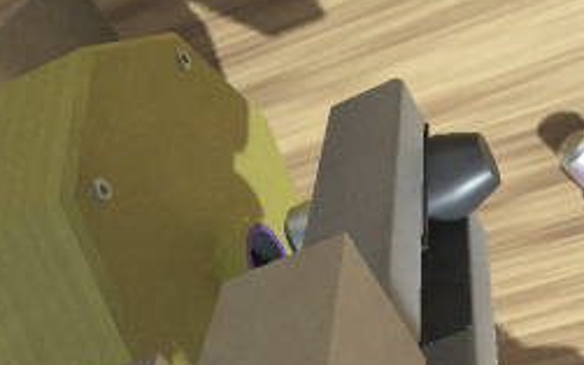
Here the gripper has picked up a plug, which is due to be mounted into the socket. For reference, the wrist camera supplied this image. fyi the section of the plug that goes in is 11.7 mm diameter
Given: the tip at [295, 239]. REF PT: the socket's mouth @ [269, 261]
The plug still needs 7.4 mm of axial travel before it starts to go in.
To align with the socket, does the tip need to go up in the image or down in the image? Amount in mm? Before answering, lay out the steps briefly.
Tip at [295, 239], socket at [269, 261]
Gap along the axis ≈ 7.4 mm
Pushed straight in, it lands at [261, 251]
Its miss has a component of 12.2 px up in the image
Scale that way ≈ 5.23 px/mm
Offset = 12.2 / 5.23 = 2.3 mm
Answer: down, 2.3 mm
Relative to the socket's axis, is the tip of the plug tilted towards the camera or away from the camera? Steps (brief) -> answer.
Tip at [295, 239]
30 mm back along its center line: [439, 179]
If it were straight, that would be at [438, 187]
The difference has a component of 4.3 px away from the camera
At about 1.69 px/mm, that's 4.3 / 1.69 = 2.5 mm
Its tail end leans asin(2.5 / 30) = 5° that way, so its tip points towards the camera
Answer: towards
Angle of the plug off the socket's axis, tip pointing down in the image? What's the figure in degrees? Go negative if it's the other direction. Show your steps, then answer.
Tip at [295, 239]
30 mm back along its center line: [439, 179]
If it were straight, that would be at [438, 187]
The difference has a component of 7.2 px up in the image
At about 5.57 px/mm, that's 7.2 / 5.57 = 1.3 mm
Its tail end leans asin(1.3 / 30) = 2° that way, so its tip points down in the image
Answer: 2
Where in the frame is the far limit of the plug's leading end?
[302, 236]
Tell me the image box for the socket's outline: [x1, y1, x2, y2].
[250, 230, 286, 292]
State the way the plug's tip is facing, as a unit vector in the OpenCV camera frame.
[-0.90, 0.37, 0.24]
